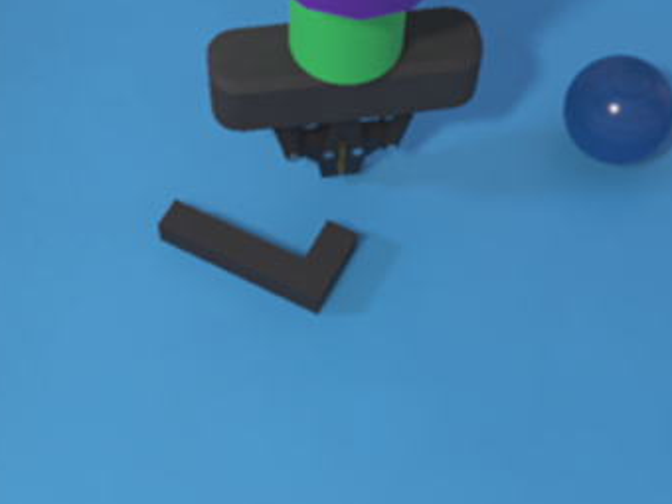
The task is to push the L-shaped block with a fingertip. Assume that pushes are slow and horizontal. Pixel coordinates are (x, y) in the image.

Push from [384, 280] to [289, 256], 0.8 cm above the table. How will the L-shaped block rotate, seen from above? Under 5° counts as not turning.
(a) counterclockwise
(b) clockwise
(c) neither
c
